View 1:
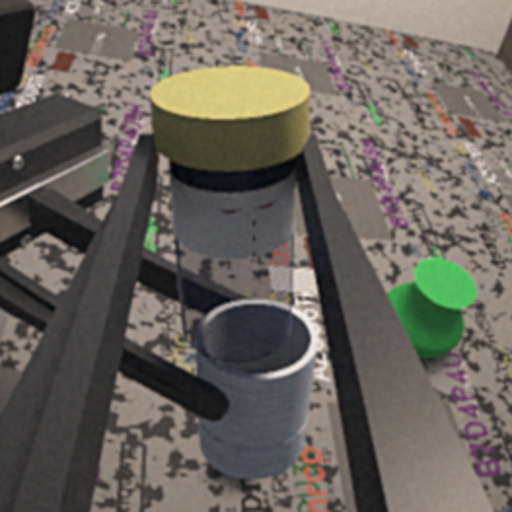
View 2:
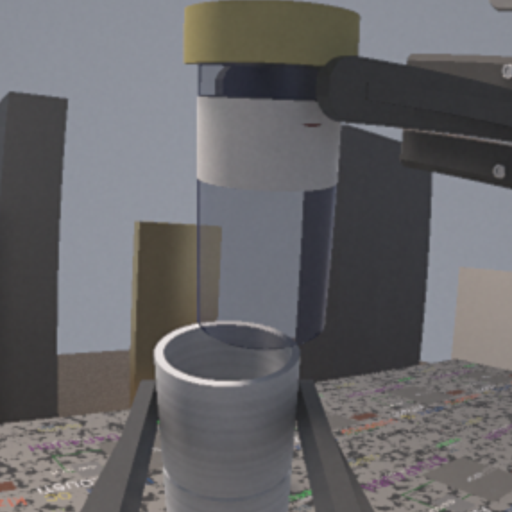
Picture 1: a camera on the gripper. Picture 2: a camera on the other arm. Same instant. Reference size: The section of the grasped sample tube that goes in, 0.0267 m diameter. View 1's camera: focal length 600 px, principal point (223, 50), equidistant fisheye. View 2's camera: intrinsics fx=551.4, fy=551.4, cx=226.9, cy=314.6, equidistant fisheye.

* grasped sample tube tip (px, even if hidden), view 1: (236, 328)
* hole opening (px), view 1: (257, 336)
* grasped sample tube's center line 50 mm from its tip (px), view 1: (231, 145)
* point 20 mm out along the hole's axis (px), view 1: (260, 276)
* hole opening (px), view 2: (227, 349)
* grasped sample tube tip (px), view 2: (260, 323)
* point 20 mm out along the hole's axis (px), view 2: (227, 261)
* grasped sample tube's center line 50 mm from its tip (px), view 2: (270, 76)
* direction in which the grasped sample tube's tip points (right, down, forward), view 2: [-0.02, 0.91, 0.41]
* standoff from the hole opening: 7.3 mm
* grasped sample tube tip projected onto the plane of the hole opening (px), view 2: (259, 354)
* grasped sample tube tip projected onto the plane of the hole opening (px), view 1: (236, 348)
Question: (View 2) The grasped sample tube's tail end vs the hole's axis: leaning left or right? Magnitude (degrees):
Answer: right, 1 degree
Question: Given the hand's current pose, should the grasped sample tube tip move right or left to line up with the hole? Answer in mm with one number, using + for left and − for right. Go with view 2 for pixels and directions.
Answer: 7.0
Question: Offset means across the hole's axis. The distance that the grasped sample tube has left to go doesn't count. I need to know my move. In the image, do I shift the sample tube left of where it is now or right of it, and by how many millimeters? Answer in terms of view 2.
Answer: Left of it, 7.0 mm
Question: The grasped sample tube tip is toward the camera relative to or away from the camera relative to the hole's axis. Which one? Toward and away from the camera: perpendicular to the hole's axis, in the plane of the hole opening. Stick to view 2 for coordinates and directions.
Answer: toward
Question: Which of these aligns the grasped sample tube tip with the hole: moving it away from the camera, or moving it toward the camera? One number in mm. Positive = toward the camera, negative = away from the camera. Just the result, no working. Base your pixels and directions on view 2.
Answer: -1.9
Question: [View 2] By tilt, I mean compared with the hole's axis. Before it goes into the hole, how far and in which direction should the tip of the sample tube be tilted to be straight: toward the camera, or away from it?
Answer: 2° toward the camera
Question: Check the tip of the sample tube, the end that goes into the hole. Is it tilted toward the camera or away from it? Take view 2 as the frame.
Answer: Away from it
